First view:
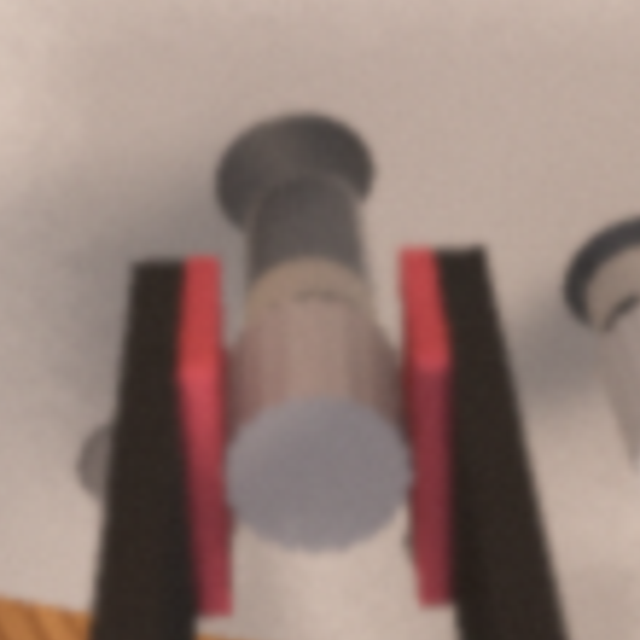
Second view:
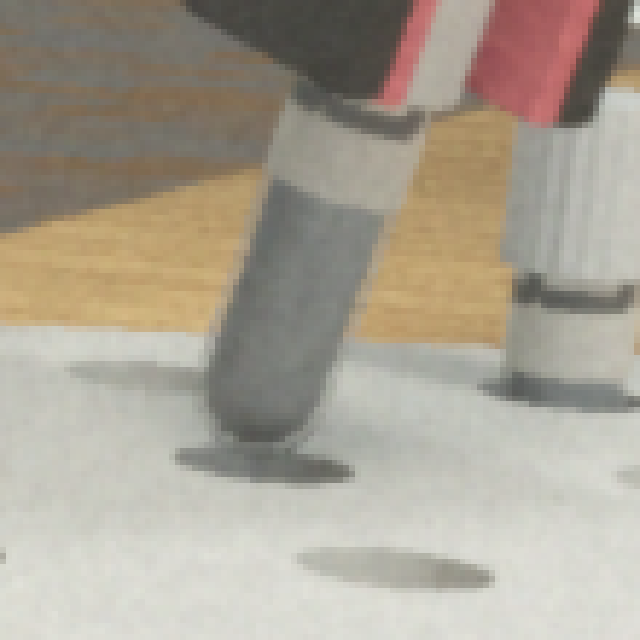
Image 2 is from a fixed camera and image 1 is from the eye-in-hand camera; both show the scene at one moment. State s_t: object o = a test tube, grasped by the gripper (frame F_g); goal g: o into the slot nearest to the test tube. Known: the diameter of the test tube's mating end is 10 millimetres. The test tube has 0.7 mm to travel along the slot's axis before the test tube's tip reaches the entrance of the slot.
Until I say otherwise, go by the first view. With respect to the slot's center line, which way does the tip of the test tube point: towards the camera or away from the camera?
away
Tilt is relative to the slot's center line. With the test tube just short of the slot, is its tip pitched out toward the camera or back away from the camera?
Back away from the camera
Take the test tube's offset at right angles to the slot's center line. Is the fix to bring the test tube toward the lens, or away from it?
Toward the lens, 2 mm.
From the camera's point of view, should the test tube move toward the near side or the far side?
Toward the near side.
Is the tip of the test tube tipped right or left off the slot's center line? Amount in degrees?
right, 5°
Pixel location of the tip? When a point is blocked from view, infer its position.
(305, 201)
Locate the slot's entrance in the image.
(294, 180)
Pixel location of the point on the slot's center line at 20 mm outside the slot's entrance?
(330, 333)
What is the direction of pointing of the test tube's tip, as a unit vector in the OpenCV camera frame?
[-0.04, -0.49, 0.87]
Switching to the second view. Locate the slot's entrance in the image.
(263, 465)
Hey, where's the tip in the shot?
(240, 450)
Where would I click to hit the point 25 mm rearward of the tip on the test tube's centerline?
(354, 126)
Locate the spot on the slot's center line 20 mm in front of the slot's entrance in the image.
(295, 191)
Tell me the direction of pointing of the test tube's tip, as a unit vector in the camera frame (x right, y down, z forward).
[-0.26, 0.88, 0.38]
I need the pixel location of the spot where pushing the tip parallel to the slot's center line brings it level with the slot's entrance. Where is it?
(239, 460)
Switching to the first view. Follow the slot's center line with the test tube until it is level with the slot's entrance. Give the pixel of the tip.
(304, 196)
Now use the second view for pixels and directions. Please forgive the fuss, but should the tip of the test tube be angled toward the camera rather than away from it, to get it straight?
Yes
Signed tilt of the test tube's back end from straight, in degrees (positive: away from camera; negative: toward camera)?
-4°
